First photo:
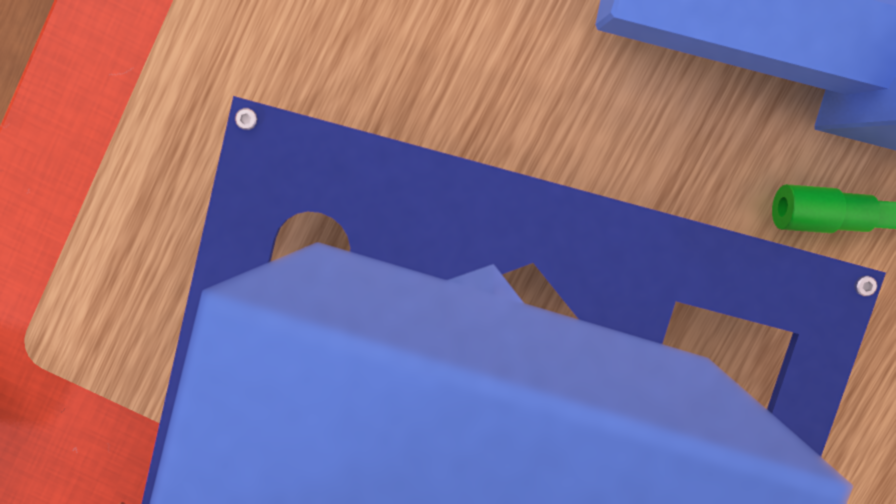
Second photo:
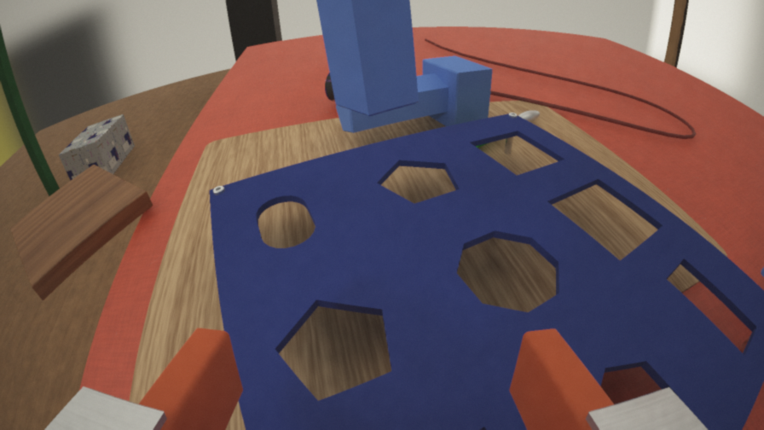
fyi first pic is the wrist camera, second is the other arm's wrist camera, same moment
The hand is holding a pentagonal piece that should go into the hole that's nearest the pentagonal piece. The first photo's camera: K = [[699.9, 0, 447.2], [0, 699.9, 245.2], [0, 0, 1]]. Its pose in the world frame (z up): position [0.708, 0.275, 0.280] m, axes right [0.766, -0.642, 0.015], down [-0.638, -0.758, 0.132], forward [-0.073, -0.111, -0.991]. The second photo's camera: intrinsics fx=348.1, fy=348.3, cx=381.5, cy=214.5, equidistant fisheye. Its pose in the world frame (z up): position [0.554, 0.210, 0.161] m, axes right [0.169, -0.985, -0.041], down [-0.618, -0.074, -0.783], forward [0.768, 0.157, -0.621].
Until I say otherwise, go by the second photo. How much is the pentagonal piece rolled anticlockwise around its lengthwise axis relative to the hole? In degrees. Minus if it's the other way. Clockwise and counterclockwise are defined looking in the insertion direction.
-1
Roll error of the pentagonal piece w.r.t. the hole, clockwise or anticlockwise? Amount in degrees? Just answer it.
Clockwise, 1 deg
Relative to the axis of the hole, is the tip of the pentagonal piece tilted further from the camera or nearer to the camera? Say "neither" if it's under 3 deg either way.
neither
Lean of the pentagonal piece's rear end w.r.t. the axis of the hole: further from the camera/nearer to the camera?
Nearer
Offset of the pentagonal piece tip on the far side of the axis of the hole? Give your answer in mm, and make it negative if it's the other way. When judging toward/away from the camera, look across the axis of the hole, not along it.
-4
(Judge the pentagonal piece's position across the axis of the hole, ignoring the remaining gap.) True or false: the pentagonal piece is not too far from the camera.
True
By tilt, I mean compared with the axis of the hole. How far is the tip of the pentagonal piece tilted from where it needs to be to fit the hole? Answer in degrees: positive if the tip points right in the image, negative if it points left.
+4°
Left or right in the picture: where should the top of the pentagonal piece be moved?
Right
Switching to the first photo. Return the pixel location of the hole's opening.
[514, 326]
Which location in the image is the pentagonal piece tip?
[472, 332]
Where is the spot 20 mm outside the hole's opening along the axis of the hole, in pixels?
[523, 344]
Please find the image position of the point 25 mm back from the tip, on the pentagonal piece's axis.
[469, 360]
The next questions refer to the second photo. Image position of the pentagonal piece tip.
[379, 99]
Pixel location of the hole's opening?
[419, 178]
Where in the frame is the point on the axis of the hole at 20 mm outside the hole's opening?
[419, 140]
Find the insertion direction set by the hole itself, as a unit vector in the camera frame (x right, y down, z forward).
[0.04, 0.78, 0.62]
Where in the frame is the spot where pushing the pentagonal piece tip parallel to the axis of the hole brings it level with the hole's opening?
[383, 183]
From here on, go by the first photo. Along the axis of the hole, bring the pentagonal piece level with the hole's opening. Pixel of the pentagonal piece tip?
[466, 297]
